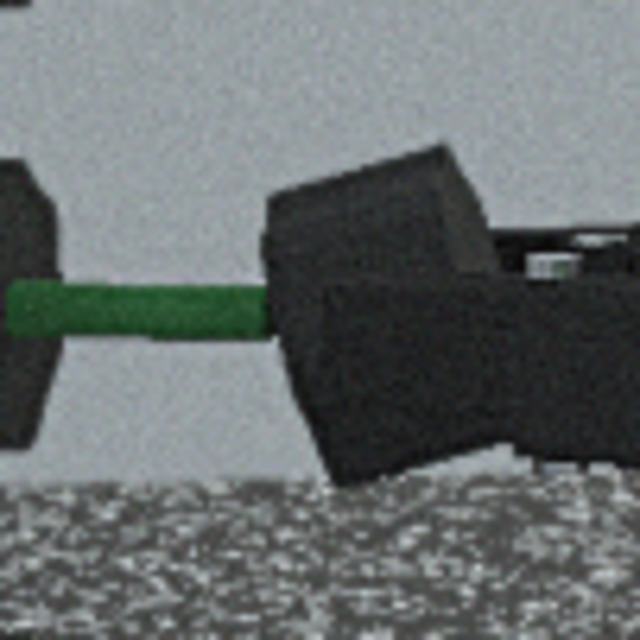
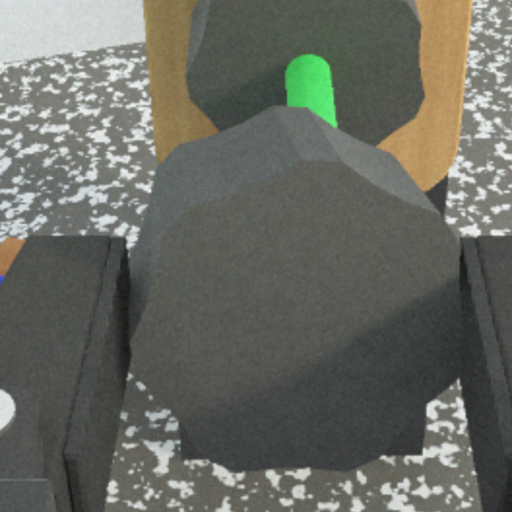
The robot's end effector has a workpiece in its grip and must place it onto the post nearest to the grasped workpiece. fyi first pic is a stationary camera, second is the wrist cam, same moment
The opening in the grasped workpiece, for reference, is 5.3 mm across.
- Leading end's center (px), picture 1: (309, 345)
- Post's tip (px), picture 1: (270, 314)
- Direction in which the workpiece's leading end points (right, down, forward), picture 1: [-0.96, 0.29, 0.06]
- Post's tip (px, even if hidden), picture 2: (318, 199)
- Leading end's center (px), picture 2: (277, 249)
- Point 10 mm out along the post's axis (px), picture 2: (323, 266)
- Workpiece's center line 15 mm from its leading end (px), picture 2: (303, 319)
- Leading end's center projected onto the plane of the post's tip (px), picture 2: (276, 218)
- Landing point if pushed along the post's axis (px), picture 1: (257, 344)

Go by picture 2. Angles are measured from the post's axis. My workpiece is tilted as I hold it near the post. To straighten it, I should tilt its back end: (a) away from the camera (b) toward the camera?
a

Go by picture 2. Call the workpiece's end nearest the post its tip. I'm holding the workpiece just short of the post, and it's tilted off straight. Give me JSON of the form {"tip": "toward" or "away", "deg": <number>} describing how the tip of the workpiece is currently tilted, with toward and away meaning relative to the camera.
{"tip": "away", "deg": 16}

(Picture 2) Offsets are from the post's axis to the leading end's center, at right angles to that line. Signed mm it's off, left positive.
4.1 mm

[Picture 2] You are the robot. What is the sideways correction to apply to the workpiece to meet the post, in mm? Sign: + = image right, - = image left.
+4.1 mm

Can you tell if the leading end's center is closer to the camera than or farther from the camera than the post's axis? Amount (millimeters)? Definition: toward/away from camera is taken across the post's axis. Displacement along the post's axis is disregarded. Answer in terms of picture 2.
Farther, 2.0 mm

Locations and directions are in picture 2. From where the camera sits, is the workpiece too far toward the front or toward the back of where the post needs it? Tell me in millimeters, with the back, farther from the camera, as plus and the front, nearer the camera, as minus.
+2.0 mm

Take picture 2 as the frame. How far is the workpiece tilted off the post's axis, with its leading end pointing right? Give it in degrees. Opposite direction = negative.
-8

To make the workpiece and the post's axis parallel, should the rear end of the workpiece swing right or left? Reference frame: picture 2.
Left

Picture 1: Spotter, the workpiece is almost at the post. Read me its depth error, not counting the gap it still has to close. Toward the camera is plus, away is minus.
+3.7 mm

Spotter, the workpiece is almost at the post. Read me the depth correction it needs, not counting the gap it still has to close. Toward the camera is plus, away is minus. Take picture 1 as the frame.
-3.7 mm
